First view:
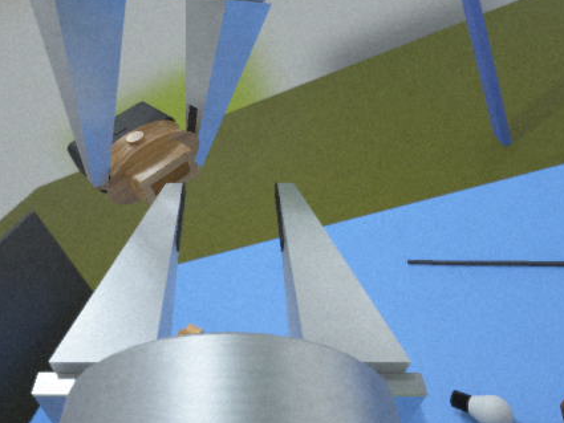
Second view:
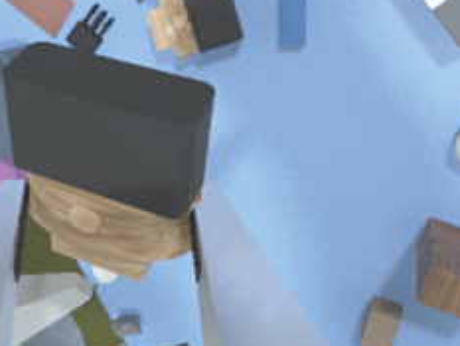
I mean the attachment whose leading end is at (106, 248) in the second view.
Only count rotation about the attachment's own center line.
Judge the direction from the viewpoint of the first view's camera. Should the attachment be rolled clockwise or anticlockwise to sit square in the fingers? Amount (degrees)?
clockwise, 26 degrees

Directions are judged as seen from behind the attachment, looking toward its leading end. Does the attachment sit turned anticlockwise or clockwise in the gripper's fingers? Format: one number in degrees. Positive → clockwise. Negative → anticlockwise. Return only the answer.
26

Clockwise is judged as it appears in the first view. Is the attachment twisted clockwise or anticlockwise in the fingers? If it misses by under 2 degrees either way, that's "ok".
anticlockwise

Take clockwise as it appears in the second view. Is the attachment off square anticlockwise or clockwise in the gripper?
clockwise
